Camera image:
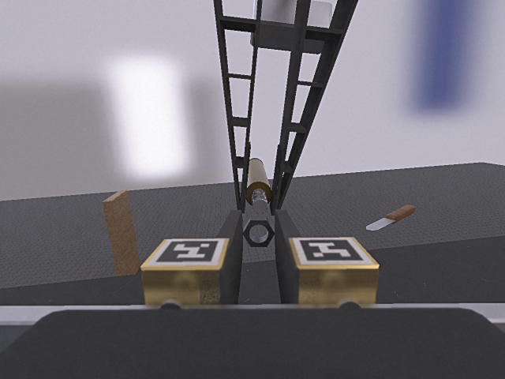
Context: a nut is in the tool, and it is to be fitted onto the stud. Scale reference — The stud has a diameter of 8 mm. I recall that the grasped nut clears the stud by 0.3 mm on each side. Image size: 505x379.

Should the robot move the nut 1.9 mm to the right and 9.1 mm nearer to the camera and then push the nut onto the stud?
Not yet. Swing the nut's tail end 3 degrees further from the camera, pivoting on its leading end. Then make that move, and push it straight on.
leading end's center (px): [258, 228]
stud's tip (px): [260, 206]
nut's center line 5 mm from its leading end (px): [258, 232]
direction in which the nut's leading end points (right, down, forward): [0.01, -0.21, 0.98]
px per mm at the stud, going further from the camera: 2.0
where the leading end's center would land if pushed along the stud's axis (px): [258, 224]
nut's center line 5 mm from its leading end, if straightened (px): [259, 233]
